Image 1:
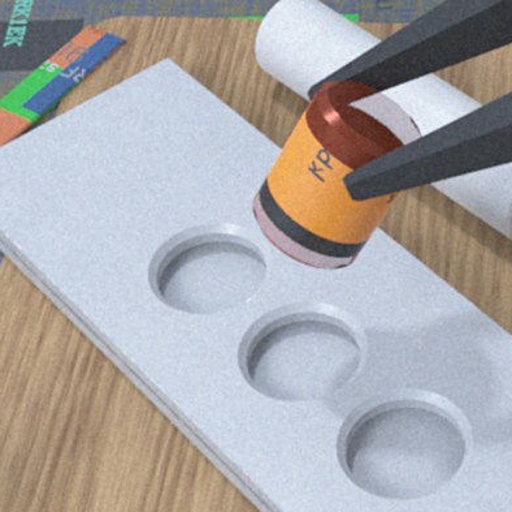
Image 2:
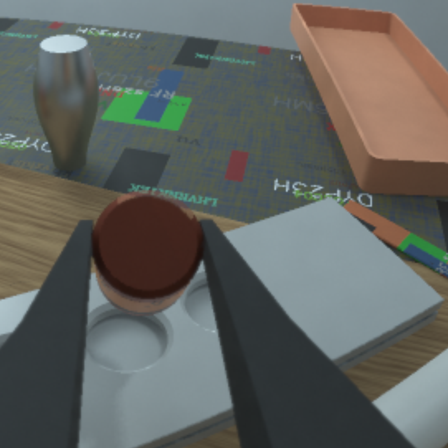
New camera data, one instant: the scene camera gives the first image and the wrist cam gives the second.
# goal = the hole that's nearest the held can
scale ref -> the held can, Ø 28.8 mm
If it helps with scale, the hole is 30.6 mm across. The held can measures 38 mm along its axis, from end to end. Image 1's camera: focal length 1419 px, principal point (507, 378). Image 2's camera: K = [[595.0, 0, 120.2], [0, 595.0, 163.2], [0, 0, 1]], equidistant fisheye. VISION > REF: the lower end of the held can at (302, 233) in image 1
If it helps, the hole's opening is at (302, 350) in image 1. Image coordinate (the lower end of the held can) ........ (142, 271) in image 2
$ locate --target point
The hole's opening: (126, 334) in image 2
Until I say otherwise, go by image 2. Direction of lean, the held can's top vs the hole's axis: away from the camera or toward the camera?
Toward
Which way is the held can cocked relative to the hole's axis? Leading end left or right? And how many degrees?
Left, 1.5°
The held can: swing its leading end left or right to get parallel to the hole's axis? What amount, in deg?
Right, 1.5°
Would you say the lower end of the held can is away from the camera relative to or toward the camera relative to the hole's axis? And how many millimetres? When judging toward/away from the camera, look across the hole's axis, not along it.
Toward, 5.4 mm
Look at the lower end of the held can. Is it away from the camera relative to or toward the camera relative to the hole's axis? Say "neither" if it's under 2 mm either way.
Toward
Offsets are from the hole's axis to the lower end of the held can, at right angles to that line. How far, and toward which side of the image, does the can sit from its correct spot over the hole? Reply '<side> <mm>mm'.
right 4.9mm
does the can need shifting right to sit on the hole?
no
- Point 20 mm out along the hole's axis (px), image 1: (293, 300)
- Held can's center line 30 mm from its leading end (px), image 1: (359, 141)
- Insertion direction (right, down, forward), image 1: [0.00, 0.62, 0.78]
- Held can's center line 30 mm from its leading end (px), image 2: (146, 248)
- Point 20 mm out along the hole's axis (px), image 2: (126, 297)
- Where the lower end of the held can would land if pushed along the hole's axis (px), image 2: (139, 346)
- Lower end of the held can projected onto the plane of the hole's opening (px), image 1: (318, 332)
